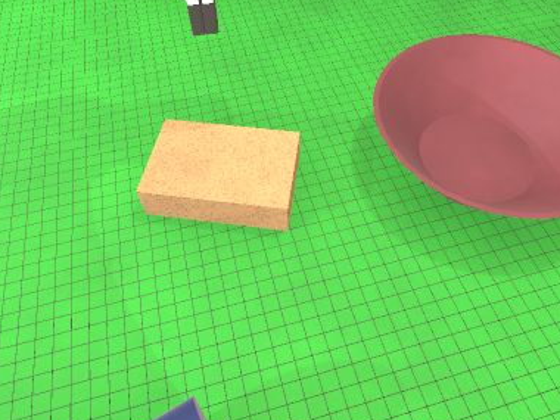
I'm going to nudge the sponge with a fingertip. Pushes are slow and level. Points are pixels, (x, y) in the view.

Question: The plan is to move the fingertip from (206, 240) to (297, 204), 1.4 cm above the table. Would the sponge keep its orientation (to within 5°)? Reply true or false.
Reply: false
